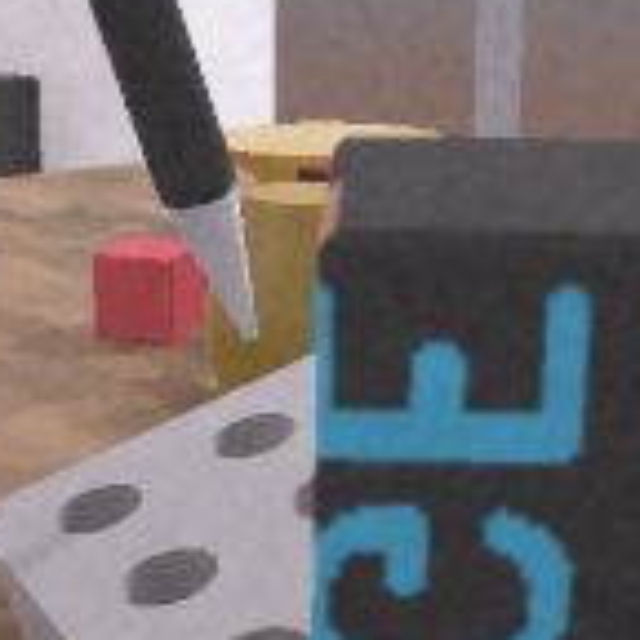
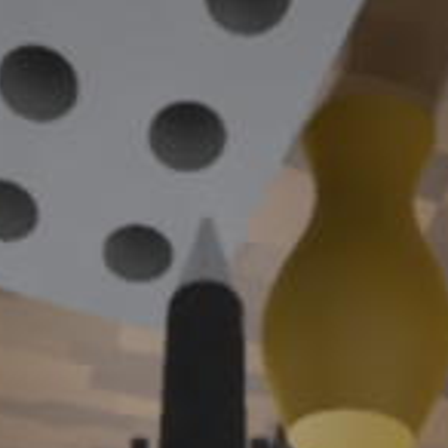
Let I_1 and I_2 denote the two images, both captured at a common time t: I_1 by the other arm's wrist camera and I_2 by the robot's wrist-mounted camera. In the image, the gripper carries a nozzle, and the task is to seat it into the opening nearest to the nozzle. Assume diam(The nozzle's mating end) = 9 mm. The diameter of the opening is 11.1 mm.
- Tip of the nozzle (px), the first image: (250, 336)
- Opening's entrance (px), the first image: (252, 435)
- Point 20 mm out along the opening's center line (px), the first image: (209, 289)
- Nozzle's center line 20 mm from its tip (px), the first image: (200, 194)
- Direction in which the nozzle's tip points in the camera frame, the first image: [0.31, 0.87, 0.39]
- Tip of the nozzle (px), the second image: (207, 221)
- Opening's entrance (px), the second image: (187, 137)
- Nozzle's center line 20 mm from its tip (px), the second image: (205, 307)
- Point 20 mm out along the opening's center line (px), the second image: (185, 224)
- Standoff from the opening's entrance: 0.0101 m
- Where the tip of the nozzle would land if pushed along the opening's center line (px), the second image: (207, 179)
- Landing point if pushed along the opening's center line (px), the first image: (270, 406)
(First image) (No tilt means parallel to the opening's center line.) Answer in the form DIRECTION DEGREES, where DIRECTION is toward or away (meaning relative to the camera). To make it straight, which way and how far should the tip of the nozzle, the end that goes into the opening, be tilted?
toward 3
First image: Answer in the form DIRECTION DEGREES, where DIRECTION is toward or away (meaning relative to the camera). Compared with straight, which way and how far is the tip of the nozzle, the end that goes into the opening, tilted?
away 3
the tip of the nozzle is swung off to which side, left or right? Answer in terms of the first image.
right
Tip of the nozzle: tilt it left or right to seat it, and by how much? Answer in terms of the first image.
Left by 3°
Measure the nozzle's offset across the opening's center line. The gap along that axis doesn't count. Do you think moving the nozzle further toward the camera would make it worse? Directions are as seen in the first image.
No
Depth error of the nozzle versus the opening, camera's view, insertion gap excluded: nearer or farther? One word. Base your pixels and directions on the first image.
farther
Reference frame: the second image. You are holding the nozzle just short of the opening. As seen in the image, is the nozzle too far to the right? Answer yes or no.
Yes
